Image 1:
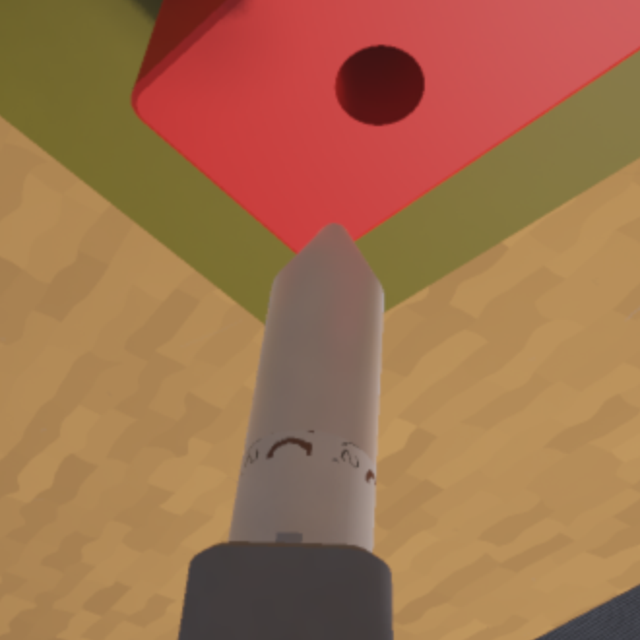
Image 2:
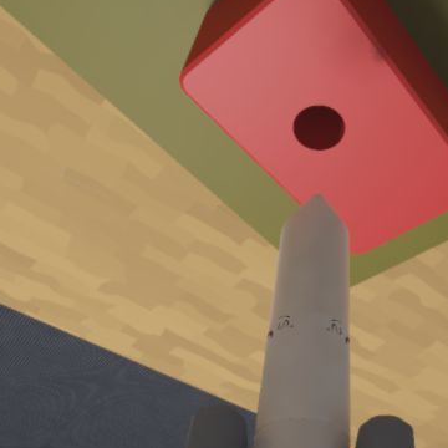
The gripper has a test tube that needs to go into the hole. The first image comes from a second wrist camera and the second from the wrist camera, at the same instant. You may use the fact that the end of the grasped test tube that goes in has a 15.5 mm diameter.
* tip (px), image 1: (334, 233)
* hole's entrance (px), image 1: (379, 86)
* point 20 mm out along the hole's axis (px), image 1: (380, 149)
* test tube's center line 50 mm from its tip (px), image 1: (303, 518)
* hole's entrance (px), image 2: (318, 128)
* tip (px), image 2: (317, 200)
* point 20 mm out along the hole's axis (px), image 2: (316, 167)
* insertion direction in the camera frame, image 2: [0.06, -0.71, 0.70]
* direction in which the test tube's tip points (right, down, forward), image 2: [0.06, -0.68, 0.73]
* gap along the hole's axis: 43.0 mm
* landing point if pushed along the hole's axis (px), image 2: (322, 108)
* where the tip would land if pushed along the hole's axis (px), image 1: (340, 83)

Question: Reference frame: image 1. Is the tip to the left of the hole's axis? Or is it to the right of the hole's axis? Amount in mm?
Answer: left, 7.0 mm

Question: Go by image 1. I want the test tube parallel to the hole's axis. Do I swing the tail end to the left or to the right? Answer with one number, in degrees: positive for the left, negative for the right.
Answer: -2

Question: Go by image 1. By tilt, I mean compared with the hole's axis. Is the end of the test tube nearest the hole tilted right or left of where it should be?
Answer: right

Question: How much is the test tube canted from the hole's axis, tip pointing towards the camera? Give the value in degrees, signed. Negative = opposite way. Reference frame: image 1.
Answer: 0

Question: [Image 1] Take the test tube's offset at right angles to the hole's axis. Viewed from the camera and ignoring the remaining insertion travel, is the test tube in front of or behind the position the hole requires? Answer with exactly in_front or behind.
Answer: in_front

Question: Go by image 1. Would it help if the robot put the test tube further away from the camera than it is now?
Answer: Yes

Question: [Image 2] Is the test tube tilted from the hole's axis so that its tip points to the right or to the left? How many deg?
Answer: 0°
